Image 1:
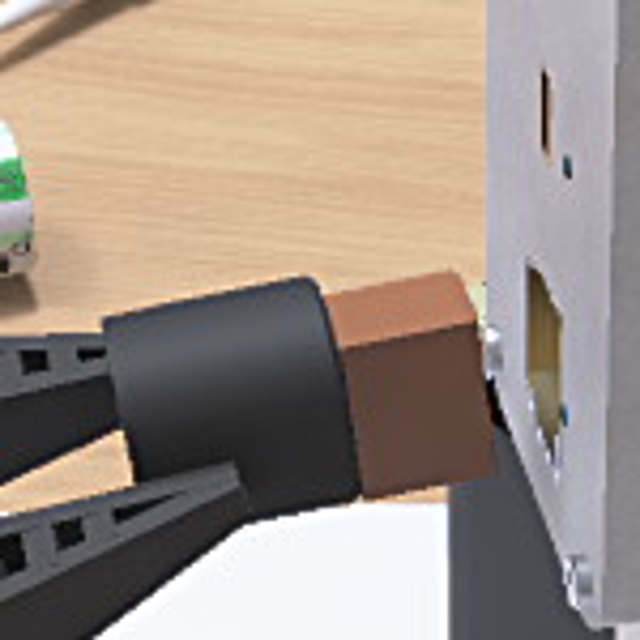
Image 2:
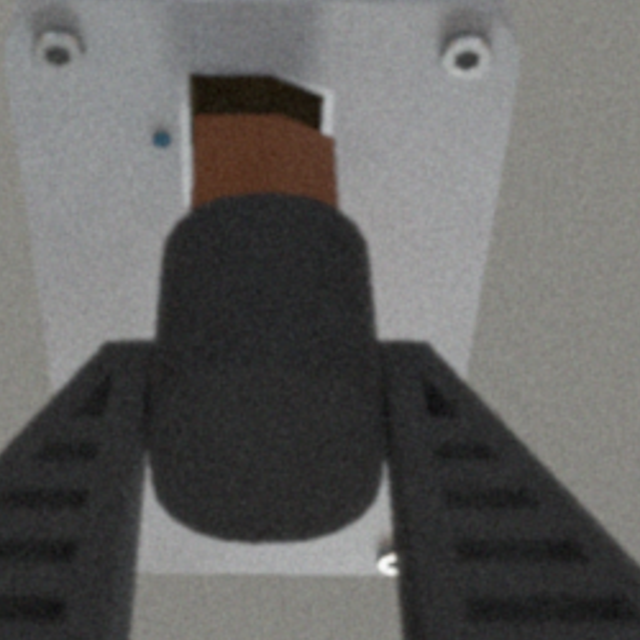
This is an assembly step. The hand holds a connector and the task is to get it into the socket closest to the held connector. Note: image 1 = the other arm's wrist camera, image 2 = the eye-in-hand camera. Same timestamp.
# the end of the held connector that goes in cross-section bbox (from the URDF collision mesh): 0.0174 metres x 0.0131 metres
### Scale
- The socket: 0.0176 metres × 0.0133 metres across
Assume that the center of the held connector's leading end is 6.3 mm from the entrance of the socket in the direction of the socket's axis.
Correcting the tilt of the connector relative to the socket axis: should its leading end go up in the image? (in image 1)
no

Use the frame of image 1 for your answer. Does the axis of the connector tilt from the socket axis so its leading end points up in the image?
yes

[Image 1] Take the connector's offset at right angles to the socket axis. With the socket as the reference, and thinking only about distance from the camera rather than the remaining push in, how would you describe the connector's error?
Further from the camera than the target

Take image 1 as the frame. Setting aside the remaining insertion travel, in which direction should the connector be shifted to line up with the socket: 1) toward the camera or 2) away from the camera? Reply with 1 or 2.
1

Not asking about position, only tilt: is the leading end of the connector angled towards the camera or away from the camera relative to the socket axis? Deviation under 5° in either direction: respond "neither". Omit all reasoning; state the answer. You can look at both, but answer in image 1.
neither
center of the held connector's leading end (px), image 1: [474, 359]
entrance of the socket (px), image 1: [542, 357]
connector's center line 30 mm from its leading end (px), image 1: [155, 425]
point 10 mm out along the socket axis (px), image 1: [437, 370]
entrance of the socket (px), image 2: [256, 139]
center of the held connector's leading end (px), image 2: [265, 185]
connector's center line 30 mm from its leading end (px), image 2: [266, 430]
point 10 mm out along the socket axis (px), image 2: [255, 213]
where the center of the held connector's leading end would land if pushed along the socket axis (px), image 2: [265, 139]
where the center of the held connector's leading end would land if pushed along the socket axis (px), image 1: [540, 351]
